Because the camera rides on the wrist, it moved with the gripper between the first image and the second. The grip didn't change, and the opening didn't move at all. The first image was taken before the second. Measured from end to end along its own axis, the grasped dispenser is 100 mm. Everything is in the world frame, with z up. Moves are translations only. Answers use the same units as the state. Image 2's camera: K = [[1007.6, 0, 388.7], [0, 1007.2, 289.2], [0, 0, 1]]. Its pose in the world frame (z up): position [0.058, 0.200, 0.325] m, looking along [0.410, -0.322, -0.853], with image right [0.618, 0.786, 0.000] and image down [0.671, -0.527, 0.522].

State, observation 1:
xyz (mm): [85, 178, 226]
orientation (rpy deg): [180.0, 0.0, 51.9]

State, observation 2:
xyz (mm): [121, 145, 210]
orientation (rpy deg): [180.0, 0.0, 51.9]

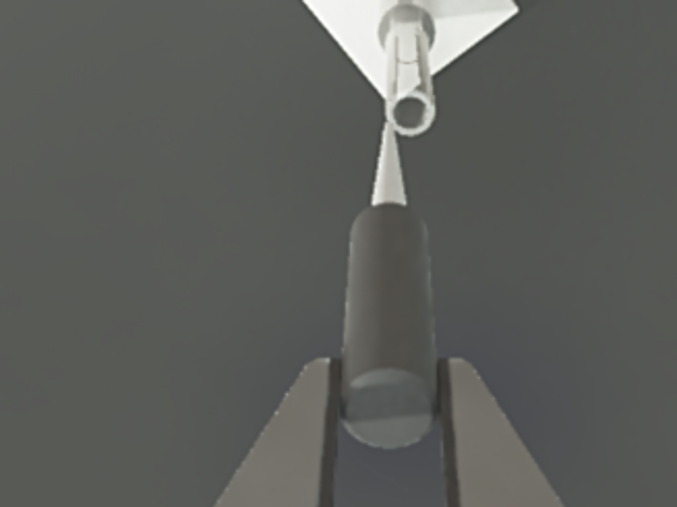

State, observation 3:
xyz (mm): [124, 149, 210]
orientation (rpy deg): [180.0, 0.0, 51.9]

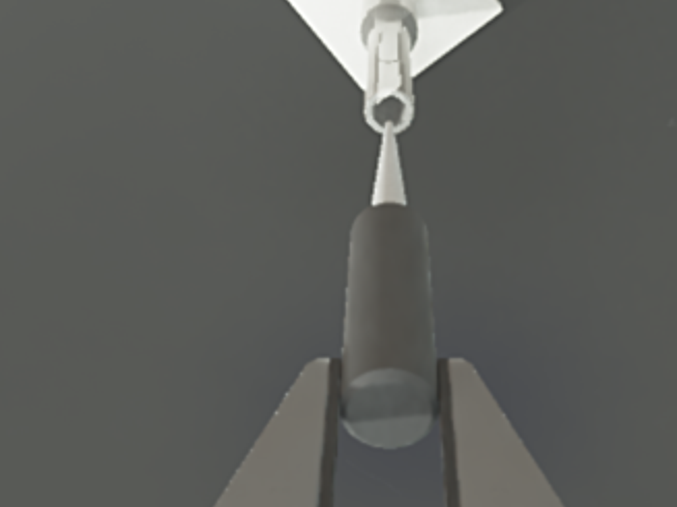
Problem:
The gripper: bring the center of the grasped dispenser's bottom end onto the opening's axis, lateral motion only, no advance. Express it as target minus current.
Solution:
[2, -2, 0]
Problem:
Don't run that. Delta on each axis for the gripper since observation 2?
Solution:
[3, 4, 0]
